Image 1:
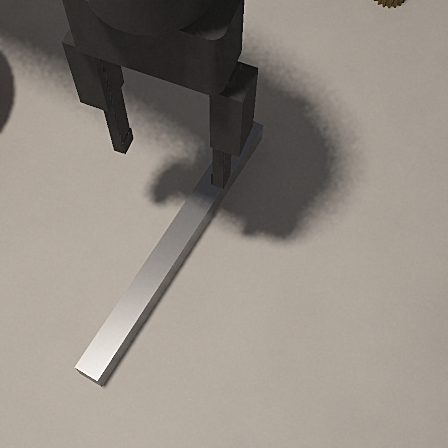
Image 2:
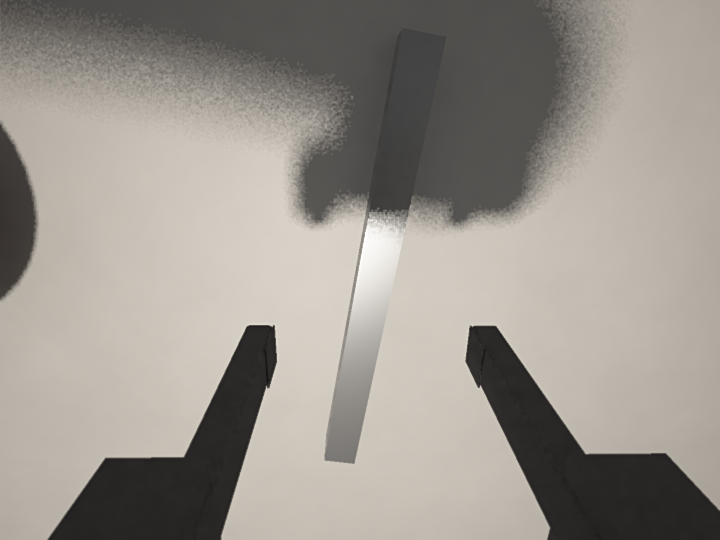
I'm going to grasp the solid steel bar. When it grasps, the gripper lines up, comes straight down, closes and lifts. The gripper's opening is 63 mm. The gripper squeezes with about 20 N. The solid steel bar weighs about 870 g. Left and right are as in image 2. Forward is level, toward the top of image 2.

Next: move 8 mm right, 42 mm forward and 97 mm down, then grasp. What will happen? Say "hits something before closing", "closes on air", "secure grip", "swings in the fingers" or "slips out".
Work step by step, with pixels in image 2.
Open fingertips: (318, 173) and (440, 174)
Their height above the table: 14 mm
Way in: clear.
The fingers overlap it by 9 mm from their tips.
Width at the pads: 21 mm
Once gripped, the pads press on it about 5° from head-on.
Weight: about 870 g
Center of mass: (372, 280), 61 mm horizontally from the middle of where it's gripped
That's more twist than the pads can resist.
Answer: swings in the fingers

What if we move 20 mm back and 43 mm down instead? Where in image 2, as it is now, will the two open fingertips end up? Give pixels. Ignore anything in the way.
(295, 331) and (437, 332)

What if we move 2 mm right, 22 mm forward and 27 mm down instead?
(290, 253) and (458, 254)

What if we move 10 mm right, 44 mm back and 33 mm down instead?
(318, 390) and (460, 390)

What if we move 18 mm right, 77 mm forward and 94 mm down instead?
(334, 99) and (465, 101)
